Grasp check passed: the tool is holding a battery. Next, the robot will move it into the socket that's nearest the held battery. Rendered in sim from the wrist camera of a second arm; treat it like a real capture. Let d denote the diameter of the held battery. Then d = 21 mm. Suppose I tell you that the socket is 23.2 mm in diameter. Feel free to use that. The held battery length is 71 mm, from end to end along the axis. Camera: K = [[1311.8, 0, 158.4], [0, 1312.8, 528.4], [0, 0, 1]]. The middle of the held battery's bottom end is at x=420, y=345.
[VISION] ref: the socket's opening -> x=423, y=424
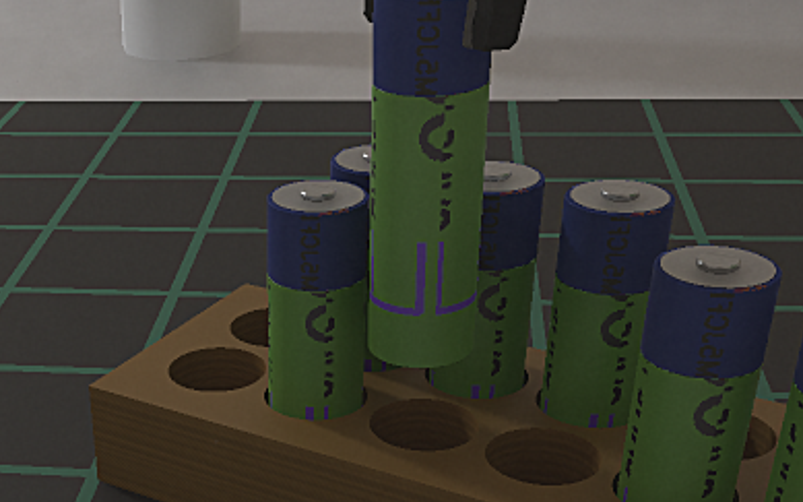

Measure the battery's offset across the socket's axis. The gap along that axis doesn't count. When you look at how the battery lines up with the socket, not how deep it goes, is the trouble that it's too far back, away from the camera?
No
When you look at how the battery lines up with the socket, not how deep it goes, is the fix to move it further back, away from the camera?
Yes
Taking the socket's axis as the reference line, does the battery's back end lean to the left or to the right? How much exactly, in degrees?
1° left
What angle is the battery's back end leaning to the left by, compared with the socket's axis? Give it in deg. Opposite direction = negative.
1
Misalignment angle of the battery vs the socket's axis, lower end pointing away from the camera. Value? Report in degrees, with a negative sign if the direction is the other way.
1
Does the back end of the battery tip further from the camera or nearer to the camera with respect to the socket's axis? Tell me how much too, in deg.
1° nearer
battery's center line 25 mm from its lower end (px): x=424, y=228
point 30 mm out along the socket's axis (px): x=432, y=293
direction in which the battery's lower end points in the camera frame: [0.08, 0.83, 0.56]
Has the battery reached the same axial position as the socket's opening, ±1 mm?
no
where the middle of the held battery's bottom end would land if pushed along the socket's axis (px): x=415, y=433
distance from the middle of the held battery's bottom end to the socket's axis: 4.4 mm
